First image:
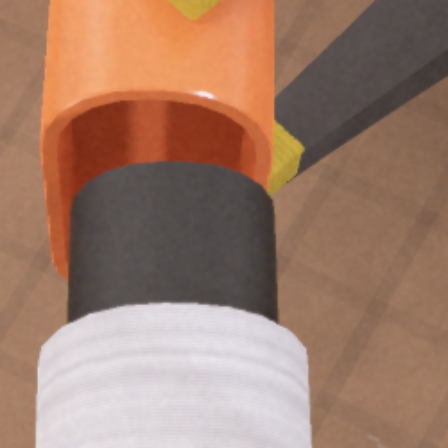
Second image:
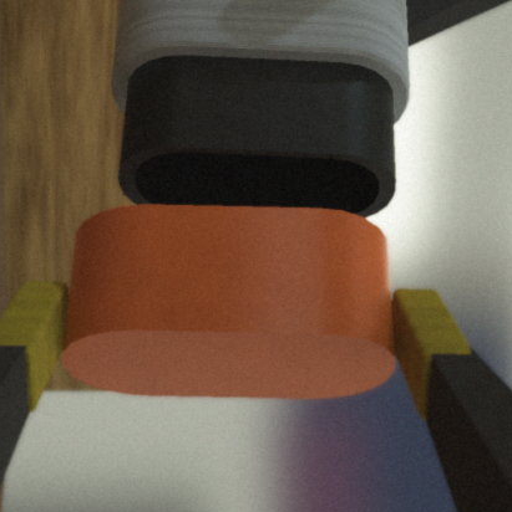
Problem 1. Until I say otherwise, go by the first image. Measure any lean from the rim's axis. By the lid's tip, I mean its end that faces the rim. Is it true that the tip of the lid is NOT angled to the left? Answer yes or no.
no

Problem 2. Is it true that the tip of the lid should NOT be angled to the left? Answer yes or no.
yes

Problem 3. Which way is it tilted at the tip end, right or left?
left

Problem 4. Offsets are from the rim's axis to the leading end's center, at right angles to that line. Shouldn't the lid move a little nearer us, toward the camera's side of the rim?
Yes

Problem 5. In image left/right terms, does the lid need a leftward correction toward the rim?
No

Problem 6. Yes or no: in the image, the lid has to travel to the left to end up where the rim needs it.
No

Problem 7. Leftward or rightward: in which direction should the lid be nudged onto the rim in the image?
Rightward
